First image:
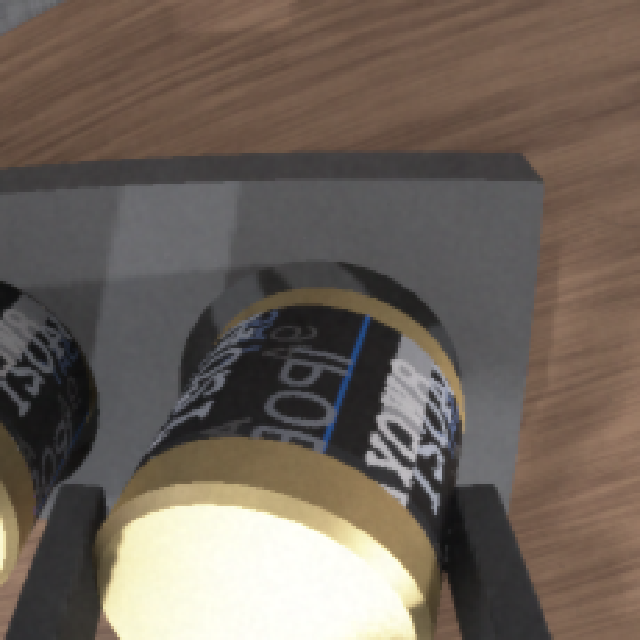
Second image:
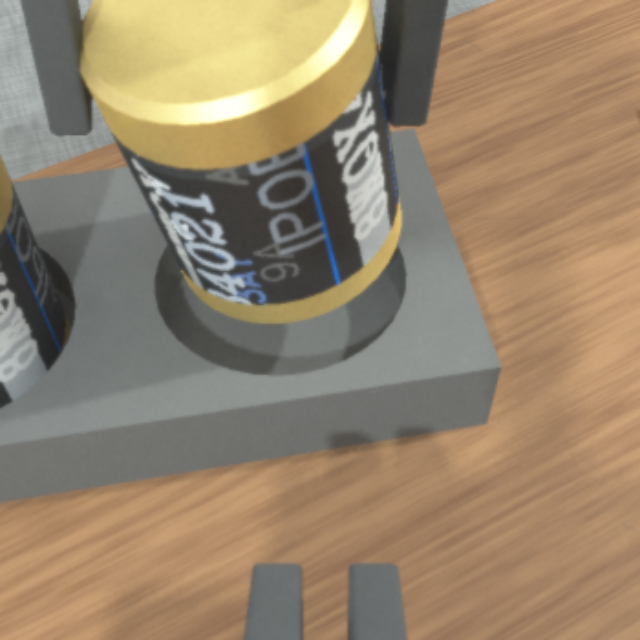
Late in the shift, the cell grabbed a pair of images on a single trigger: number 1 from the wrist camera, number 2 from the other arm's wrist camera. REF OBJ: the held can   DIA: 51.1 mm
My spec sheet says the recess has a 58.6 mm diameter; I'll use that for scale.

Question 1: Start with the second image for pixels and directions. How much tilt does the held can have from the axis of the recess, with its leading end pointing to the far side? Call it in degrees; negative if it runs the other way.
4.6
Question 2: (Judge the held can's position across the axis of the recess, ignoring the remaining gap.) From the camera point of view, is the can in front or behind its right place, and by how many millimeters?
Behind, 3.7 mm
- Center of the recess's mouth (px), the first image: [319, 393]
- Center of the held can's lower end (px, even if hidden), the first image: [333, 401]
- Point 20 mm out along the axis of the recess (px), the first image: [314, 448]
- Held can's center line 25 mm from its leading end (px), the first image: [304, 483]
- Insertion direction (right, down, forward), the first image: [0.09, -0.50, 0.86]
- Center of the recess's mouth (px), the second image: [280, 275]
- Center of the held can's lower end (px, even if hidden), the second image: [289, 235]
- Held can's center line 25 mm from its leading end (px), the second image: [263, 152]
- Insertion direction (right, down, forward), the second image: [0.02, 0.53, 0.85]
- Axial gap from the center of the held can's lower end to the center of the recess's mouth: 8.7 mm
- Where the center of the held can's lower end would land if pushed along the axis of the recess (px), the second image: [291, 262]
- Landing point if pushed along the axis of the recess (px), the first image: [334, 379]
